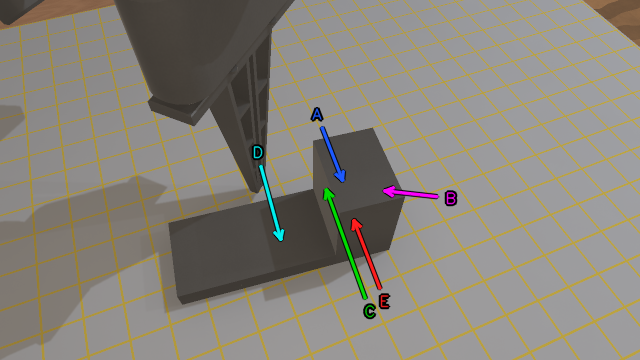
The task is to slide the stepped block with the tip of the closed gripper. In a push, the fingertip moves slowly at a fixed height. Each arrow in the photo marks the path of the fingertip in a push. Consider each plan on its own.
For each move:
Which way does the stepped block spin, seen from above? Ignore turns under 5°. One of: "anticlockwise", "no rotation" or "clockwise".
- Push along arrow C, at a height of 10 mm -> anticlockwise
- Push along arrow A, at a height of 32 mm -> clockwise
